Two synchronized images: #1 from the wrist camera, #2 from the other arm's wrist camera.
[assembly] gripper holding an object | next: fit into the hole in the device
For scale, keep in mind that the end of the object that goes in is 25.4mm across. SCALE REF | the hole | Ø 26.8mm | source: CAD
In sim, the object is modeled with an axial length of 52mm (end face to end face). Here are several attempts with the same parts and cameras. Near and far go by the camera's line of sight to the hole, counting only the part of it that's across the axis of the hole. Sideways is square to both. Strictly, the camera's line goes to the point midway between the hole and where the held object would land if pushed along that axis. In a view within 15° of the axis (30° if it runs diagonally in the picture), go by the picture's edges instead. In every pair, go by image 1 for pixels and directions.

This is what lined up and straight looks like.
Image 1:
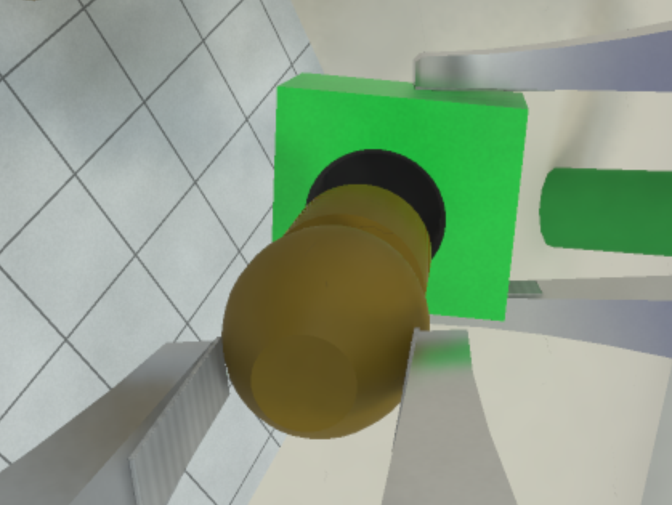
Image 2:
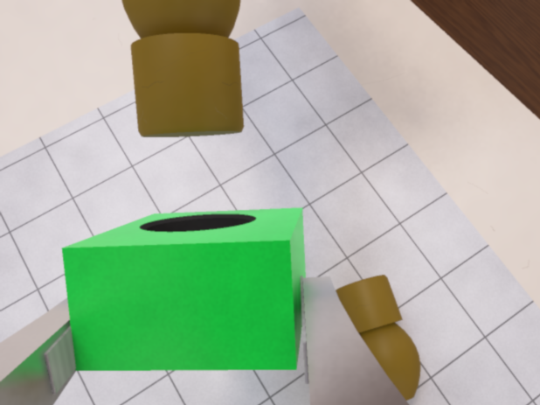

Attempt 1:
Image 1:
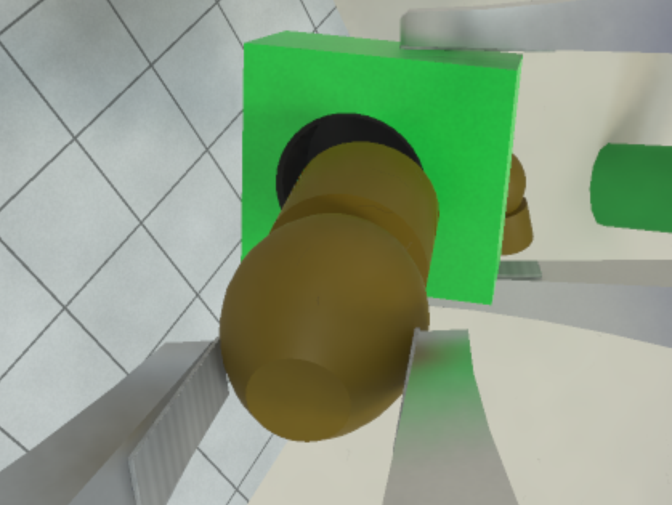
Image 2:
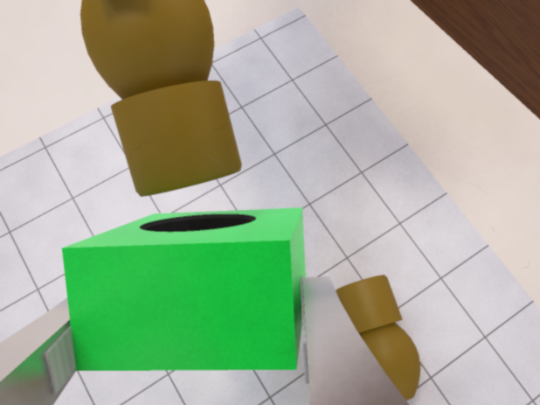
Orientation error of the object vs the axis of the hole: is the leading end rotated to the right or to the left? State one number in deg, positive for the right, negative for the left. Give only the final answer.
-2
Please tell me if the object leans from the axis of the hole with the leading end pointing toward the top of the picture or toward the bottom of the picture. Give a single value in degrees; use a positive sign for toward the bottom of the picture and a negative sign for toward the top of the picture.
-11
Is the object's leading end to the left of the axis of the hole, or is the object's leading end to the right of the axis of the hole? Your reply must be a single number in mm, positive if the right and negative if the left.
+5
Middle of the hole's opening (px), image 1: (350, 189)

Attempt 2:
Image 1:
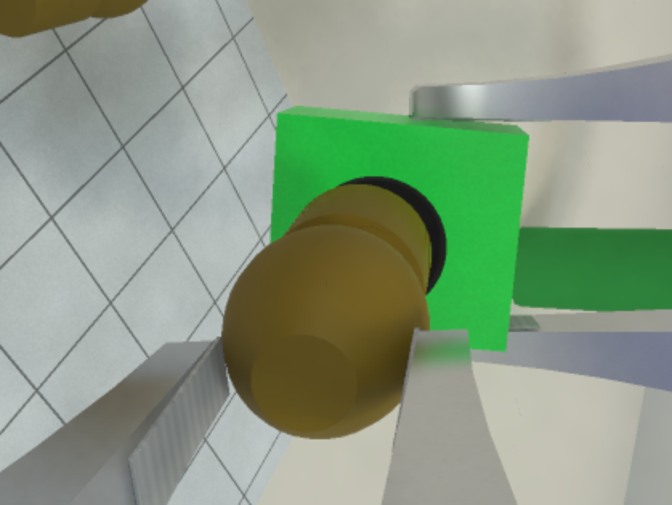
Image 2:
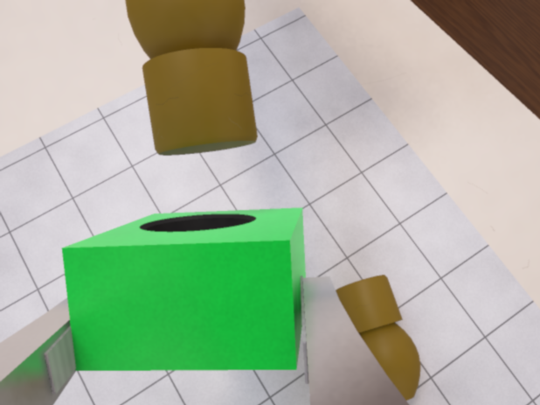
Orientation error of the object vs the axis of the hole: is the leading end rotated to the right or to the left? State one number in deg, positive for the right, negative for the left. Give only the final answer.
+3
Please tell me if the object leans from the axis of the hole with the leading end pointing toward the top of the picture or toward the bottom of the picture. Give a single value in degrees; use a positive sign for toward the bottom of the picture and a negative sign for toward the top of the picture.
-5
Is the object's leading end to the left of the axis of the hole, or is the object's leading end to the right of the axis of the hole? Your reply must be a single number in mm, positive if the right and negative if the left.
-1
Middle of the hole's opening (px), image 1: (374, 247)

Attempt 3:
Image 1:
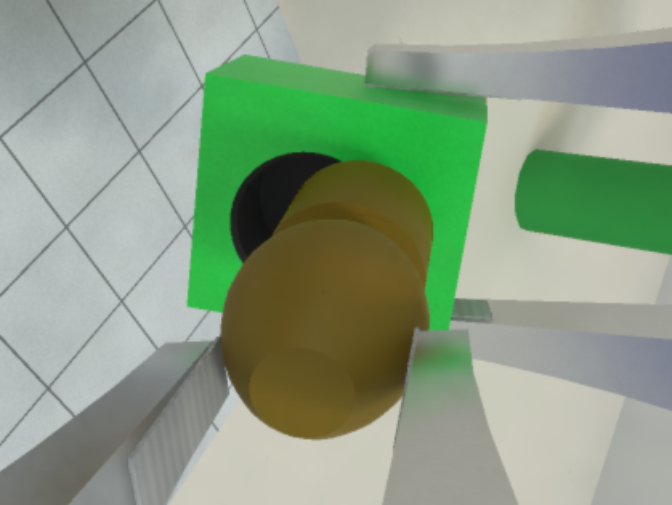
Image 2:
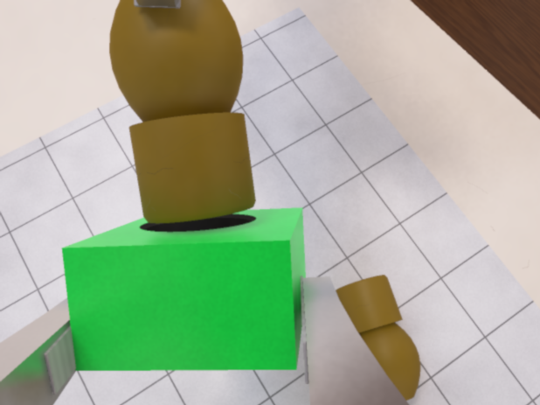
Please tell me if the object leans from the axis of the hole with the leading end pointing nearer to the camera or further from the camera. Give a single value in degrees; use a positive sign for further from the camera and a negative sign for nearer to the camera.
-4
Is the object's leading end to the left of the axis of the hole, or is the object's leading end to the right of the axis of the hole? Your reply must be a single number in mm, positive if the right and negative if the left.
+8
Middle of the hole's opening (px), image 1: (308, 229)
